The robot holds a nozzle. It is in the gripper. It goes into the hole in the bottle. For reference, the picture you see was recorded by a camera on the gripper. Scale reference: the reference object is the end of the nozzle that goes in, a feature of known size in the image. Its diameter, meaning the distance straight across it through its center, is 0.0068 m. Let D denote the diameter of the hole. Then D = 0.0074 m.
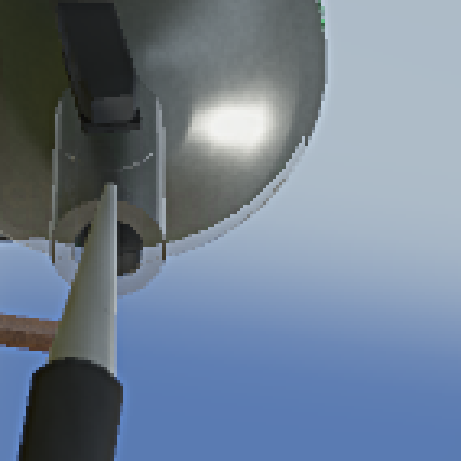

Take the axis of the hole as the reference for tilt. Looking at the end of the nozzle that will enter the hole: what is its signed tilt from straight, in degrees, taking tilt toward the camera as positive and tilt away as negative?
17°
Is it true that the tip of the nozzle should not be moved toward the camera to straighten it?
Yes
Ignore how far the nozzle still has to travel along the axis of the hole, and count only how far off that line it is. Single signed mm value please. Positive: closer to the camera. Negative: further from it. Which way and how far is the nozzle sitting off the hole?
7.5
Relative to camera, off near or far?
Near
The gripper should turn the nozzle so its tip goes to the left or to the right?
So the tip goes to the left.
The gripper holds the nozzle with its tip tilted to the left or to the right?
The tip is tilted to the right.
